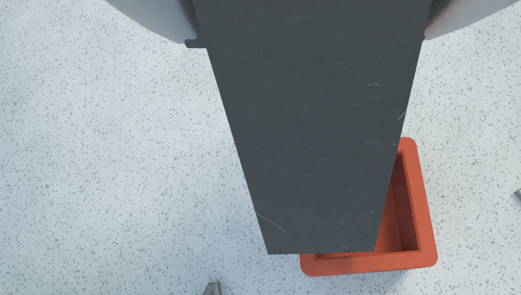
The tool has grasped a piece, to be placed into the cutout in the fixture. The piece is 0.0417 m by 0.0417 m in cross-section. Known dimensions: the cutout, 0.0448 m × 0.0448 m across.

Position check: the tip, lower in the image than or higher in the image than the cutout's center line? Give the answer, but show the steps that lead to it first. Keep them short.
Tip at x=317, y=207, cutout at x=359, y=203
Gap along the axis ≈ 13.7 mm
Pushed straight in, it lands at x=317, y=212
Its miss has a component of 7.7 px toward the bottom of the picture
Scale that way ≈ 2.18 px/mm
Offset = 7.7 / 2.18 = 3.5 mm
=> Lower
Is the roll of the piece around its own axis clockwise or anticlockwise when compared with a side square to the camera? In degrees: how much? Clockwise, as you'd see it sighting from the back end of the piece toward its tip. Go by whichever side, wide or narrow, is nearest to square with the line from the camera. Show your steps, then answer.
Across its tip, its midline runs from x=270, y=209 to x=364, y=205
Square to the camera, that would run from x=270, y=208 to x=364, y=206
So it's rolled about 1° anticlockwise
=> Anticlockwise, 1 deg
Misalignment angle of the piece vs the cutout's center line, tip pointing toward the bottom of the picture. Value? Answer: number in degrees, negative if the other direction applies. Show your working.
Tip at x=317, y=207
50 mm back along its center line: x=314, y=136
If it were straight, that would be at x=317, y=180
The difference has a component of 46.9 px toward the top of the picture
At about 2.98 px/mm, that's 46.9 / 2.98 = 15.7 mm
Its back end leans asin(15.7 / 50) = 18° that way, so its tip points toward the bottom of the picture
=> 18
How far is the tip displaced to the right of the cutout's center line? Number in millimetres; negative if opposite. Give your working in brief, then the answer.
Tip at x=317, y=207, cutout at x=359, y=203
Gap along the axis ≈ 13.7 mm
Pushed straight in, it lands at x=317, y=212
Its miss has a component of 43.1 px to the left
Scale that way ≈ 2.22 px/mm
Offset = 43.1 / 2.22 = 19.4 mm
=> -19.4
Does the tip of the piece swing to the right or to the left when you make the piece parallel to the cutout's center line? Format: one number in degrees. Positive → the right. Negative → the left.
-1
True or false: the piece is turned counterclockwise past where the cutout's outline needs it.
False
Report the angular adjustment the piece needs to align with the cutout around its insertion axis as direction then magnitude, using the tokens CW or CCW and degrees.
CCW 3
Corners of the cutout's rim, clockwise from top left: x=305, y=162, x=401, y=152, x=419, y=250, x=316, y=258
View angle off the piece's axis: 28 deg
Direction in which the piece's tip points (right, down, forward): [0.13, 0.57, 0.81]
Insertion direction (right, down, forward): [0.13, 0.29, 0.95]
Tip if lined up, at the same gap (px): x=363, y=198
